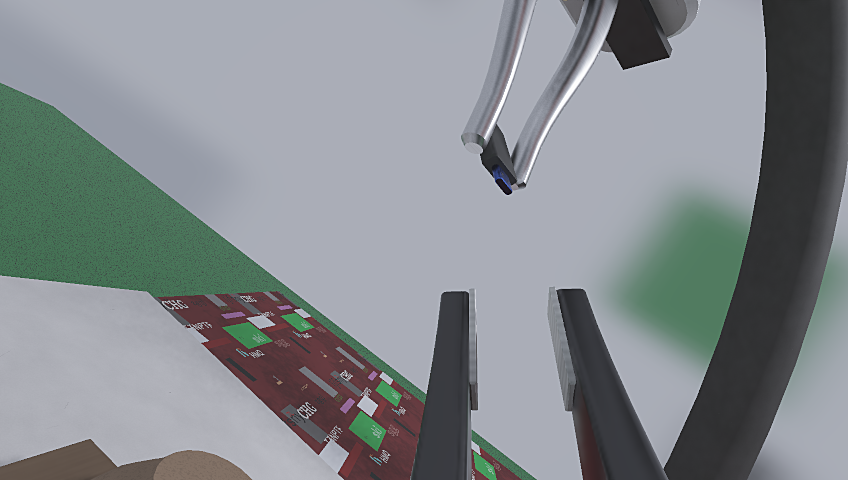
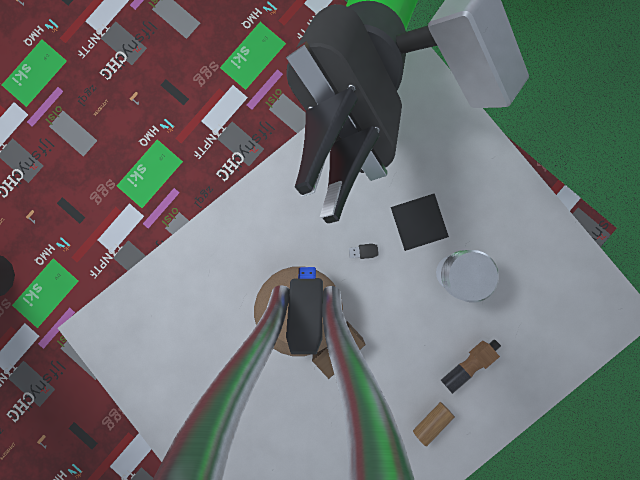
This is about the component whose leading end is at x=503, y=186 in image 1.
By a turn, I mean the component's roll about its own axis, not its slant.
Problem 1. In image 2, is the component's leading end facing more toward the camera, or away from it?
Away
